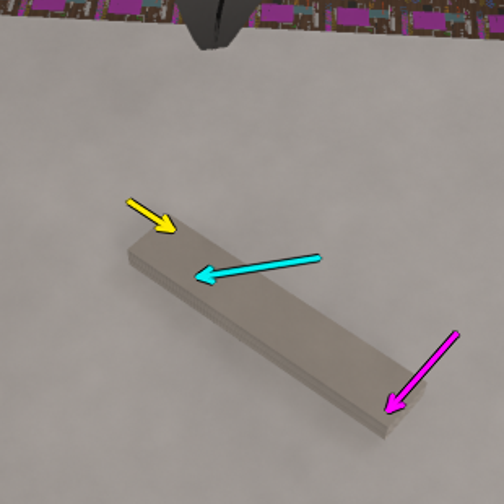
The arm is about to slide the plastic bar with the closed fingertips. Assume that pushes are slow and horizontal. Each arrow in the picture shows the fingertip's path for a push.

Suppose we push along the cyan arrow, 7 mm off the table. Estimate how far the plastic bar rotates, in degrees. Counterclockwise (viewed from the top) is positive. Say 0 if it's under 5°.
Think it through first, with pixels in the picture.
The push goes from (318, 257) to (198, 276).
In the picture, it goes mostly left.
The center of mass is at (270, 320).
The push's line passes above the center of mass.
Pushing left, above the center of mass, turns it counterclockwise.
Answer: 18
